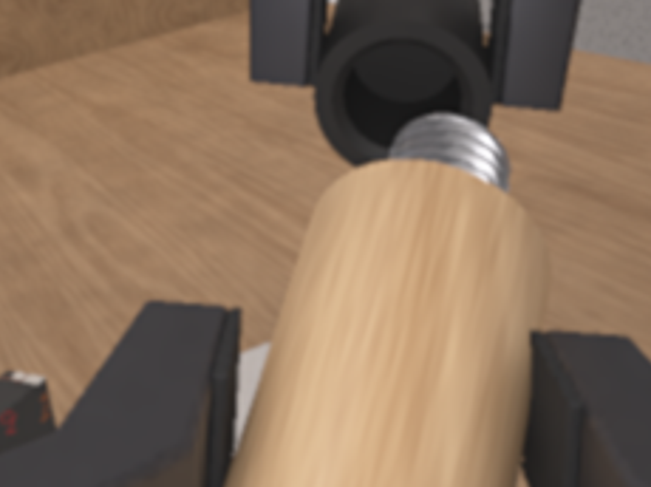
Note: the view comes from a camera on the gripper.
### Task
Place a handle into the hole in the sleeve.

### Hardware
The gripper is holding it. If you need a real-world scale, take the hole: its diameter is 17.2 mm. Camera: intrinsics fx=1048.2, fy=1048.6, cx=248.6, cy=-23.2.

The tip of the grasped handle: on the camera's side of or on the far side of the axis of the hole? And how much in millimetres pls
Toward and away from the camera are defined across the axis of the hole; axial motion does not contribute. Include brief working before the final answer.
Tip at (450, 160), hole at (401, 103)
Gap along the axis ≈ 13.1 mm
Pushed straight in, it lands at (449, 117)
Its miss has a component of 12.4 px away from the camera
Scale that way ≈ 6.29 px/mm
Offset = 12.4 / 6.29 = 2.0 mm
Answer: far side, 2.0 mm
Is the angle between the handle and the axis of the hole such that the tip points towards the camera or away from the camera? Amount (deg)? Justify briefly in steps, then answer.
Tip at (450, 160)
30 mm back along its center line: (408, 329)
If it were straight, that would be at (455, 297)
The difference has a component of 39.4 px away from the camera
At about 7.9 px/mm, that's 39.4 / 7.9 = 5.0 mm
Its rear end leans asin(5.0 / 30) = 10° that way, so its tip points towards the camera
Answer: towards, 10°
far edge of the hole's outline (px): (401, 156)
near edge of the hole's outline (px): (402, 47)
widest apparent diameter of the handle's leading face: 112 px
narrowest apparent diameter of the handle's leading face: 85 px
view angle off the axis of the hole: 25°
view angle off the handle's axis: 39°
